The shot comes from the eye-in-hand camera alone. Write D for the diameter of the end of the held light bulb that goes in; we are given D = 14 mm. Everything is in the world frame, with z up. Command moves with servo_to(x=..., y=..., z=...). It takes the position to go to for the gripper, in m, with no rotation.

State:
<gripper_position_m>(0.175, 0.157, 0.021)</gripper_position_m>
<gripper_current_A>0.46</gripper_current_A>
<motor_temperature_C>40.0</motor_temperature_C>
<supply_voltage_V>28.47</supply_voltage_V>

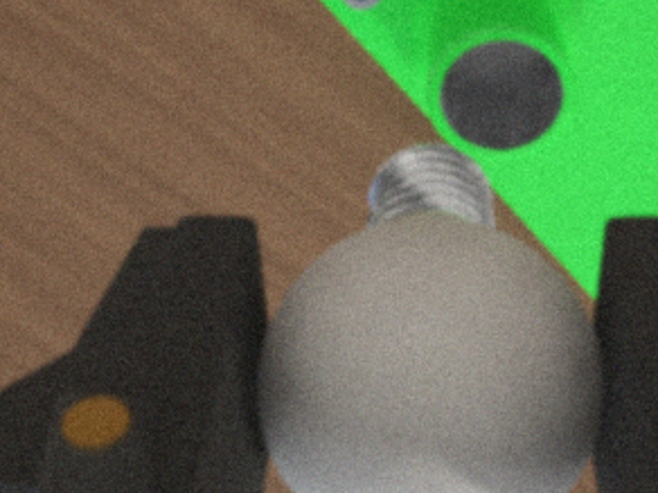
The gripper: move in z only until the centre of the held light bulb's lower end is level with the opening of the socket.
servo_to(x=0.175, y=0.157, z=0.013)
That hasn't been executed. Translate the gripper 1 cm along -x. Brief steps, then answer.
Now at (0.175, 0.157, 0.021)
Move by (-0.010, 0.000, 0.000)
x: 0.175 - 0.010 = 0.165
y: 0.157 + 0.000 = 0.157
z: 0.021 + 0.000 = 0.021
=> servo_to(x=0.165, y=0.157, z=0.021)
